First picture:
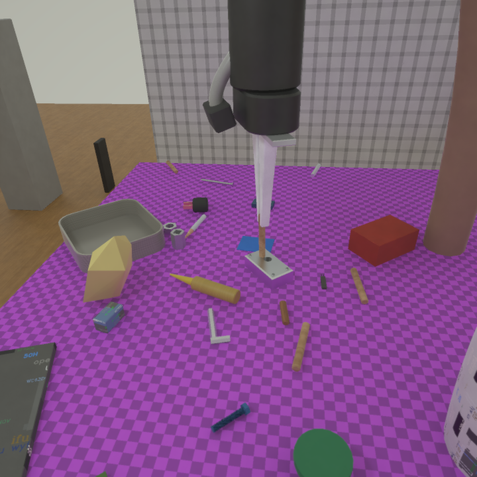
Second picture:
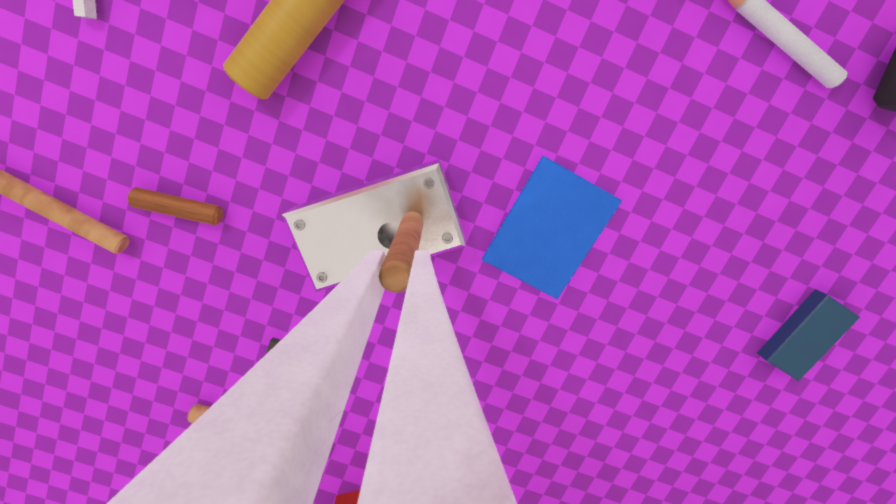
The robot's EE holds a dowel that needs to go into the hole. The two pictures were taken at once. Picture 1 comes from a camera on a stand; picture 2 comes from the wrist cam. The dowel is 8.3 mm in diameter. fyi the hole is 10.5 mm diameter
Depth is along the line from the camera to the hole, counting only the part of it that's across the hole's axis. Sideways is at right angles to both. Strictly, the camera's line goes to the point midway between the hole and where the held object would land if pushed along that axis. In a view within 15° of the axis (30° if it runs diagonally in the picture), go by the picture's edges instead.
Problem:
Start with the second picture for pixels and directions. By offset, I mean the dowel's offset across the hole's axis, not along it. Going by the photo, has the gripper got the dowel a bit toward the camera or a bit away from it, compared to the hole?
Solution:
A bit toward the camera, 7.9 mm.
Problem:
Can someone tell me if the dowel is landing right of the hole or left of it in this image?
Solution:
It's landing right of it.
